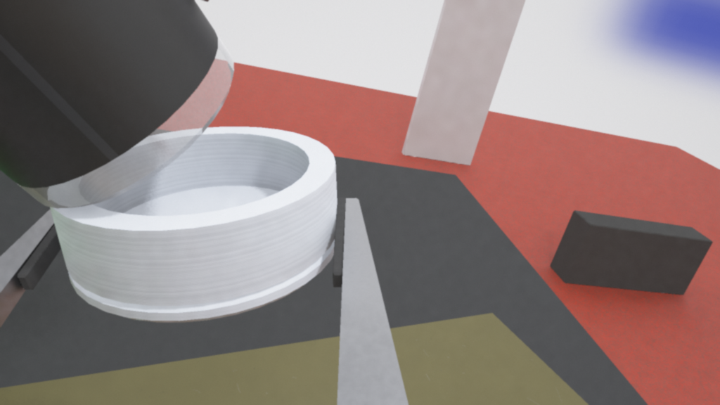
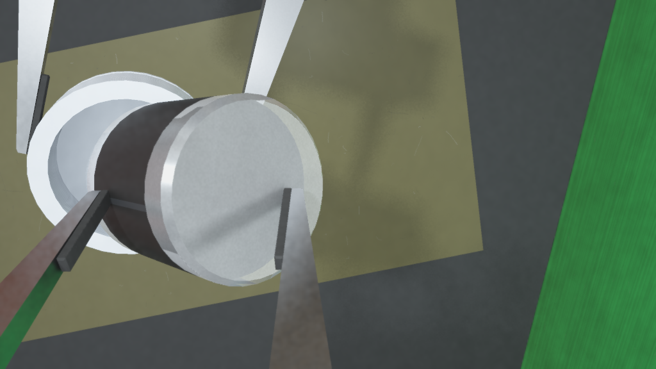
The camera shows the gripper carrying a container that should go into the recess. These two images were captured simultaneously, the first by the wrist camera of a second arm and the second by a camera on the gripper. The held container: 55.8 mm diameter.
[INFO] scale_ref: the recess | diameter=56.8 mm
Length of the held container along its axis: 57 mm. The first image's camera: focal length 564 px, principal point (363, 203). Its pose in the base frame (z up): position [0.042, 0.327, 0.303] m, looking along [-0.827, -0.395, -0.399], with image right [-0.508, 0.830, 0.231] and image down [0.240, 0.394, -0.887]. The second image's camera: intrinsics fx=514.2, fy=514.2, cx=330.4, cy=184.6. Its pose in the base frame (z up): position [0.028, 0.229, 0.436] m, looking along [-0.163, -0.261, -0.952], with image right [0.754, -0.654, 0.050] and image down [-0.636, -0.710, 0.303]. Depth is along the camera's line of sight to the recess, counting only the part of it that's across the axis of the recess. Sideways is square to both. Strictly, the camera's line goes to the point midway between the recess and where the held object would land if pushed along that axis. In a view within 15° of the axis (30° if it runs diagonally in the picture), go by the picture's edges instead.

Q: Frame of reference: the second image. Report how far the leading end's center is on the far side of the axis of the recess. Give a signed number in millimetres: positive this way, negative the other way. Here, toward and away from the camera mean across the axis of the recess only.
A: -2.9
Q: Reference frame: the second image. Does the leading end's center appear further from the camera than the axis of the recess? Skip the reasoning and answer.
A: No
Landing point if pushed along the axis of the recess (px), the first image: (147, 174)
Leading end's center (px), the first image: (137, 123)
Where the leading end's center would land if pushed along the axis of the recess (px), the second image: (164, 168)
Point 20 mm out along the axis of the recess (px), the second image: (127, 191)
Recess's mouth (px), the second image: (130, 172)
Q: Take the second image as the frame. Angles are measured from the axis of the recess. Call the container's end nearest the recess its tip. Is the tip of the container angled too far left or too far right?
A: Too far left
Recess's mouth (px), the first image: (199, 167)
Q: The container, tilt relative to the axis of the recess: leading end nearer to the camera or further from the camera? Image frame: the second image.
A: Further
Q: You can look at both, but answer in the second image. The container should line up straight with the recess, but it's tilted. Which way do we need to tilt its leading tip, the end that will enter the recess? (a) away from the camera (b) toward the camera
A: b
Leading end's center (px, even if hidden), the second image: (164, 179)
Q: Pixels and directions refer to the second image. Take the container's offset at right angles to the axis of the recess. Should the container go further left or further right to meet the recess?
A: left
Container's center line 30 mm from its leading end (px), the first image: (42, 17)
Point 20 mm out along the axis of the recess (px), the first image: (187, 90)
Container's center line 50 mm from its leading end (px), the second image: (241, 189)
